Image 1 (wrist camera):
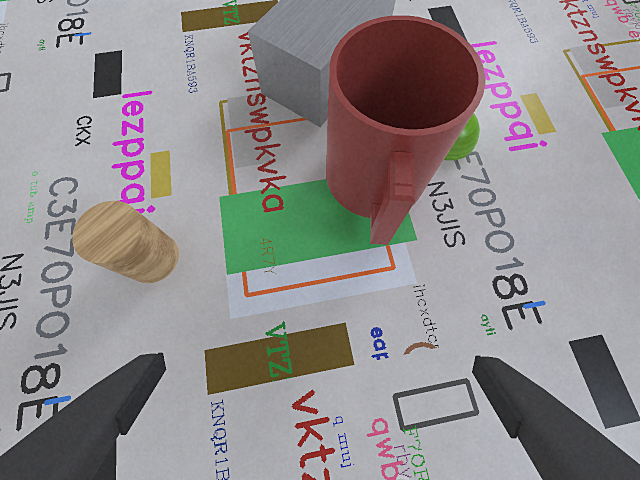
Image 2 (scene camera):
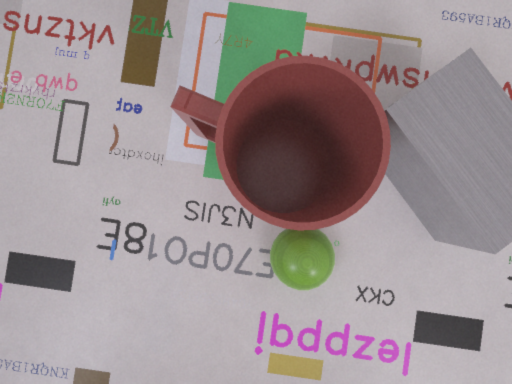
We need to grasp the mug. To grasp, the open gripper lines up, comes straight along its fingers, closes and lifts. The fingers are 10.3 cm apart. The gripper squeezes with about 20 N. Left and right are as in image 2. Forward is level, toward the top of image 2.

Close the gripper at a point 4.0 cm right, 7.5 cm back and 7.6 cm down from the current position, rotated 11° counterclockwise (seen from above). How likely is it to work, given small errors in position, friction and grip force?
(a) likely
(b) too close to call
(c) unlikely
c
